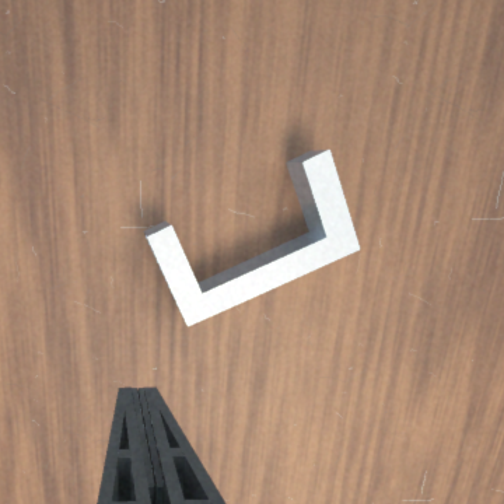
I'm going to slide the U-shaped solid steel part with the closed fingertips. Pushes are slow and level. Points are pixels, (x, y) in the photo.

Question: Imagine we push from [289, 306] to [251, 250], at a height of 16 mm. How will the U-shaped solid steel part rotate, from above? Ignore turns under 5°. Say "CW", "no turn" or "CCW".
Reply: no turn
